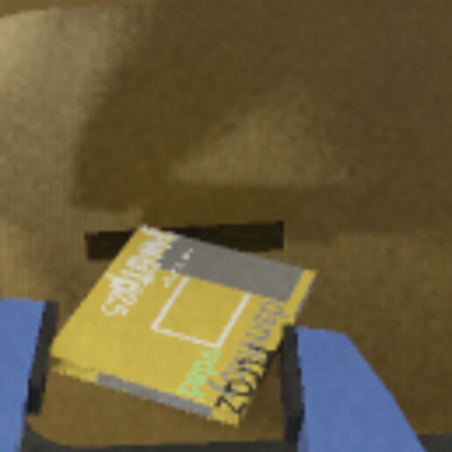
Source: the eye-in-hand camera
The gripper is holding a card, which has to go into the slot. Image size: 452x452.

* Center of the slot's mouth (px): [183, 241]
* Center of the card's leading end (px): [226, 254]
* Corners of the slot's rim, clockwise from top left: [84, 232], [283, 221], [284, 250], [87, 261]
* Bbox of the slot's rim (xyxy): [84, 221, 284, 261]
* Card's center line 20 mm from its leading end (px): [174, 334]
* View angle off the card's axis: 35 degrees
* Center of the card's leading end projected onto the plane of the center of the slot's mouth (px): [226, 239]
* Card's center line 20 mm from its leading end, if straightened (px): [228, 340]
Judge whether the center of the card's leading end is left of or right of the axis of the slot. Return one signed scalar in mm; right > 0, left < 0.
5.6
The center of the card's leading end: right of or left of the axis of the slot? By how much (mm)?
5.6 mm right
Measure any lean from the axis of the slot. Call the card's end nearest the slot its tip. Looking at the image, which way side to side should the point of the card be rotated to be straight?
Left
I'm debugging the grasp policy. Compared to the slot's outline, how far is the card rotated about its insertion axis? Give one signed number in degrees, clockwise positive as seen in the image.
10°
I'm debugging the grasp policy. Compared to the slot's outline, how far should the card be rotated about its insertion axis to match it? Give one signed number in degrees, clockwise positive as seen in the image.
-10°
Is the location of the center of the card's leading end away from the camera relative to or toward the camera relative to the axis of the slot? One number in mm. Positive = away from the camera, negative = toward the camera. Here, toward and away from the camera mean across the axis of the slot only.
-0.4
